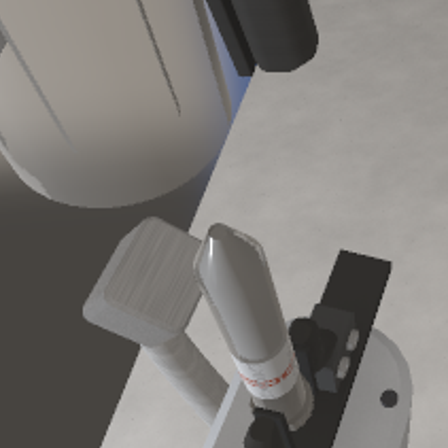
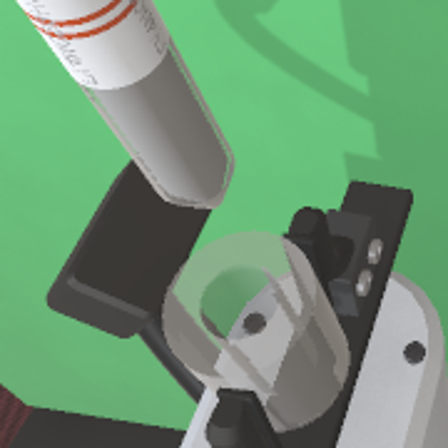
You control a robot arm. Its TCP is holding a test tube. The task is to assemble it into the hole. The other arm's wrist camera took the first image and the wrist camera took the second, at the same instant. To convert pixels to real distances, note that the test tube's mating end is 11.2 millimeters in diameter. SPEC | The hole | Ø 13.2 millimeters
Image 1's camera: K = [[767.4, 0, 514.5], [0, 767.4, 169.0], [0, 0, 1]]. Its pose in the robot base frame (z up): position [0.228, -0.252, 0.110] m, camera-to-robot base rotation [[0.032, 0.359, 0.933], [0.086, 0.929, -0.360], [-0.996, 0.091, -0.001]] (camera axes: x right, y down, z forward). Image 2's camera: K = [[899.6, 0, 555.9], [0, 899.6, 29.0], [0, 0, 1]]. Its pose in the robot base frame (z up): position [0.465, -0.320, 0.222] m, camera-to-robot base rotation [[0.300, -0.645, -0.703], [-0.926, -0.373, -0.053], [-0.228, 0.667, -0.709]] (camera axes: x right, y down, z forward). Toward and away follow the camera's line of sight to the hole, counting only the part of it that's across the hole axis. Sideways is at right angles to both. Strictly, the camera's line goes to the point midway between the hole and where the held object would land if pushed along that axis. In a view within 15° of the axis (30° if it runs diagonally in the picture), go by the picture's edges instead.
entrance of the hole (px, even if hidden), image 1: [122, 120]
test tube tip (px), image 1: [217, 230]
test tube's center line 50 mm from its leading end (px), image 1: [264, 355]
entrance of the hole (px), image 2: [239, 300]
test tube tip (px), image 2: [213, 200]
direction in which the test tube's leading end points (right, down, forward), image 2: [-0.04, 0.59, 0.81]
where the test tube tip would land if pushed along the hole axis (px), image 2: [254, 266]
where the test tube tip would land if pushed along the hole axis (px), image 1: [176, 122]

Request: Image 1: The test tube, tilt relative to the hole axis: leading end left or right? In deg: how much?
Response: 0°

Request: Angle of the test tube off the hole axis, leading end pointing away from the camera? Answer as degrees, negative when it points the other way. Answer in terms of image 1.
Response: 0

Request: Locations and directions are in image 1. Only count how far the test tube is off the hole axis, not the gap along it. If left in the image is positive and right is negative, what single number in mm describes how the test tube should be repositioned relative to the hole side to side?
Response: +5 mm

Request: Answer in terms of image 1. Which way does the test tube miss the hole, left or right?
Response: right
